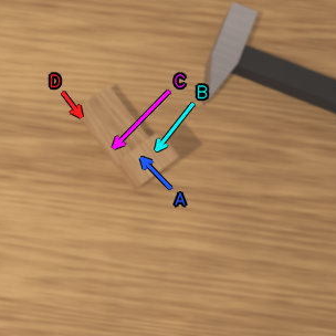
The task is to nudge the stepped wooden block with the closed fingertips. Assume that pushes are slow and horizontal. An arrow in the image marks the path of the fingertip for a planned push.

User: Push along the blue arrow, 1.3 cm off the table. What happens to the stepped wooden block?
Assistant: It slides along with almost no turn.
